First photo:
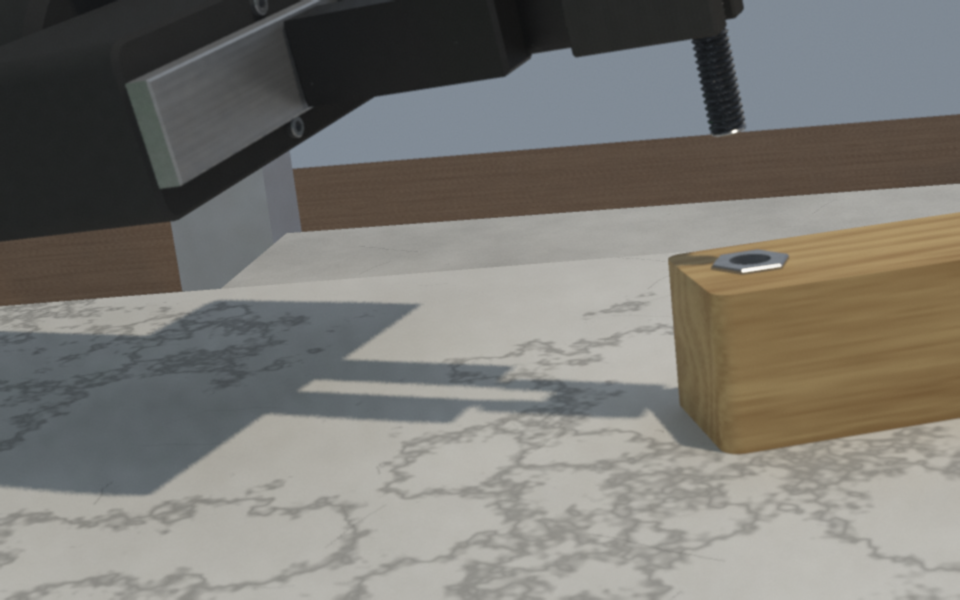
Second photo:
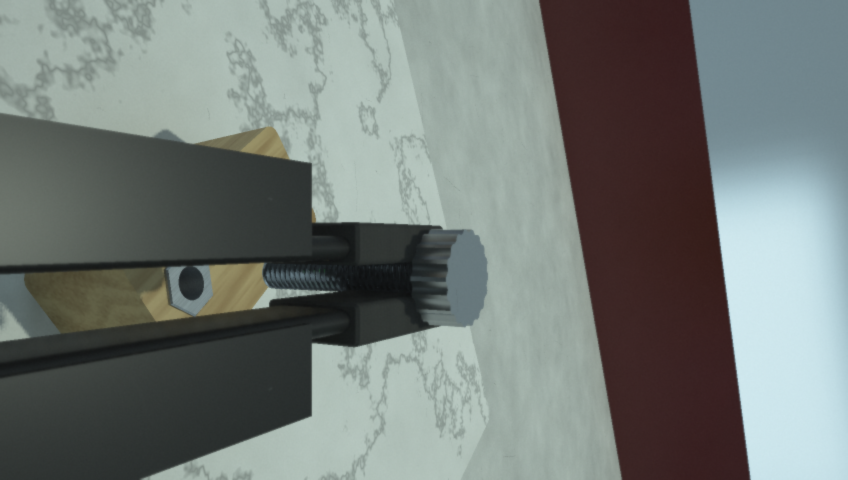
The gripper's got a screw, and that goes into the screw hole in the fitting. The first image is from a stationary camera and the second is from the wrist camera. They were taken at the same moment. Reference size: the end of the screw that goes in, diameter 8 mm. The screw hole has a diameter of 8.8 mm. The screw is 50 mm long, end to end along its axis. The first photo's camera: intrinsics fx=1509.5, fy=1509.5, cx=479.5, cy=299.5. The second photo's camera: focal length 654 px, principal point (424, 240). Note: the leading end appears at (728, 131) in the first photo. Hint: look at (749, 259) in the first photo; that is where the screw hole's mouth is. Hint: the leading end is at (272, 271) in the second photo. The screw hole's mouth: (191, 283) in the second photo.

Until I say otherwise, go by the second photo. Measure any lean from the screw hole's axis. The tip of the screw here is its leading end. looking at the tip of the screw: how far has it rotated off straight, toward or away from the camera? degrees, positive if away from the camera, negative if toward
+5°
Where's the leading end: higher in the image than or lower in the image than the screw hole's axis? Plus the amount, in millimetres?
0 mm
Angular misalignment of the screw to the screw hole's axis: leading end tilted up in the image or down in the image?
Up
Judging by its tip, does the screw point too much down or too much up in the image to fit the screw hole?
up
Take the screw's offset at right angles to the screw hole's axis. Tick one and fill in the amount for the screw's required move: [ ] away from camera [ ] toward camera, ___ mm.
Away from camera, 3 mm
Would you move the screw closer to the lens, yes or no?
No
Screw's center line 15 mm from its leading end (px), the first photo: (714, 61)
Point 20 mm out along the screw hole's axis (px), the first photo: (743, 166)
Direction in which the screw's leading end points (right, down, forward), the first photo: [0.24, 0.91, 0.32]
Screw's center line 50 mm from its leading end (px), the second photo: (467, 278)
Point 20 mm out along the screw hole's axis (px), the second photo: (254, 275)
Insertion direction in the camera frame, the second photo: [-0.91, 0.12, 0.40]
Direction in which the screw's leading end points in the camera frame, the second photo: [-0.87, 0.00, 0.49]
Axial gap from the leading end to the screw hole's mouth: 27 mm
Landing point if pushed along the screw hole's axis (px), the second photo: (183, 282)
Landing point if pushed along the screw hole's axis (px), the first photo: (737, 258)
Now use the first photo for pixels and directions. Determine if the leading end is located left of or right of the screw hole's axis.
Left
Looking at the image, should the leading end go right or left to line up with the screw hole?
Right
